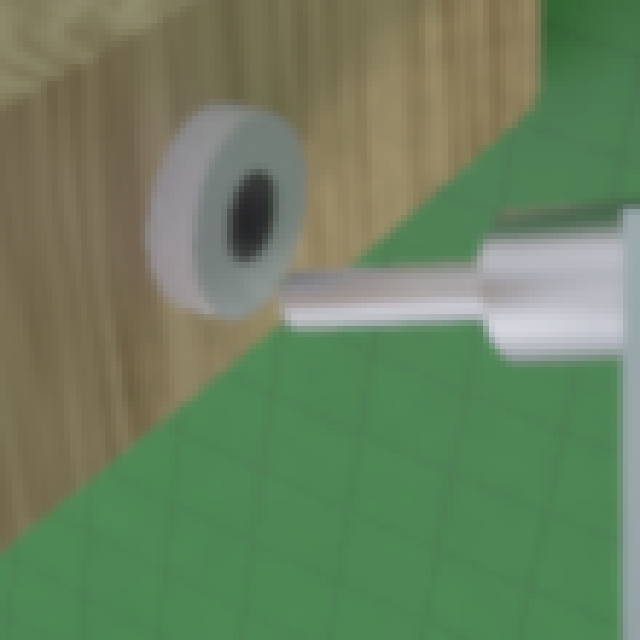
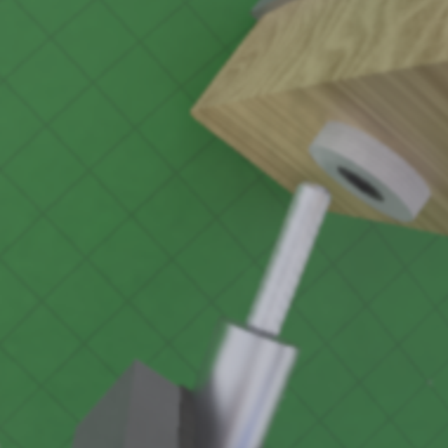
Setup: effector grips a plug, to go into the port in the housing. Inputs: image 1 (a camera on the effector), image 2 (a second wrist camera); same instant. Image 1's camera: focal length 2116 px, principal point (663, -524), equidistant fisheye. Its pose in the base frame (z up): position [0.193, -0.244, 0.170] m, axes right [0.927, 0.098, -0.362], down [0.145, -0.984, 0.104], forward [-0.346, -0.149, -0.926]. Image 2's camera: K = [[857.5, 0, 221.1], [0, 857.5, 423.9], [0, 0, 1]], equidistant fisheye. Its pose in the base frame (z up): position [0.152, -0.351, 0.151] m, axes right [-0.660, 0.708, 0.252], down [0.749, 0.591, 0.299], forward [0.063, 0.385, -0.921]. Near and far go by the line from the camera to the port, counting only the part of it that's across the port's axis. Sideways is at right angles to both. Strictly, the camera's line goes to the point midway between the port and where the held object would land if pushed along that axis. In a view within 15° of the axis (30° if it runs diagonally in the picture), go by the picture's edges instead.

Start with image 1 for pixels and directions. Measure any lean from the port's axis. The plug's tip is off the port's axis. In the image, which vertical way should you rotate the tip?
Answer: Up
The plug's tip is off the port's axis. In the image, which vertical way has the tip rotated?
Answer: Down
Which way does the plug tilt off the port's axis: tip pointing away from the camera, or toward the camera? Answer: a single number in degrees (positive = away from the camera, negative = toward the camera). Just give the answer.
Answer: 7.9
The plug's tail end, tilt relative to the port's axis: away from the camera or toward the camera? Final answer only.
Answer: Toward
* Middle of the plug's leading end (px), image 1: (291, 300)
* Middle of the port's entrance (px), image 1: (251, 216)
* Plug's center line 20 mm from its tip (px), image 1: (547, 285)
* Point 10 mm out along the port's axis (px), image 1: (378, 244)
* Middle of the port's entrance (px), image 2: (360, 183)
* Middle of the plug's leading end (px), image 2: (316, 186)
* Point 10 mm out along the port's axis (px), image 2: (312, 251)
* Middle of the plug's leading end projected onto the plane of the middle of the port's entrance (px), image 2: (336, 158)
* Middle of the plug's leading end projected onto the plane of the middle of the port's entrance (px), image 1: (242, 288)
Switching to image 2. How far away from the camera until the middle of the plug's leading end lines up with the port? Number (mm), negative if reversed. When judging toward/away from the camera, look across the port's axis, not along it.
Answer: 3
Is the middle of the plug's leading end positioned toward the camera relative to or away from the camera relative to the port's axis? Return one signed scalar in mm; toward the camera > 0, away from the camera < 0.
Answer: 3
